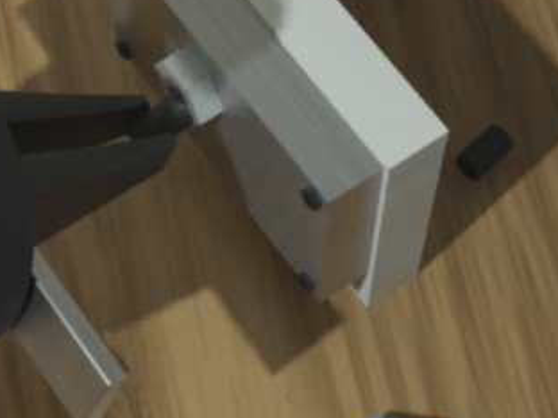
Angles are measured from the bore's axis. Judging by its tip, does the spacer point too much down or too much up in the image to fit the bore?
up
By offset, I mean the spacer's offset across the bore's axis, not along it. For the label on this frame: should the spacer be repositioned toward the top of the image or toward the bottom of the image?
Top
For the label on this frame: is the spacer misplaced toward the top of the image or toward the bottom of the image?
Bottom
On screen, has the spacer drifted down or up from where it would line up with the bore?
Down
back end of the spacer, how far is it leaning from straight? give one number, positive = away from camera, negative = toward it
+10°
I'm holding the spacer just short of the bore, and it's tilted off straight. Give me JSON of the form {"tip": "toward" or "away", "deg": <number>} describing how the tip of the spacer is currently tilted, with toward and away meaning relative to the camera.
{"tip": "toward", "deg": 10}
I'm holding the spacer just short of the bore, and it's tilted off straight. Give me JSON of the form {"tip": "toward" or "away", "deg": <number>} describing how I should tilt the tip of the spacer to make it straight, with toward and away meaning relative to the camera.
{"tip": "away", "deg": 10}
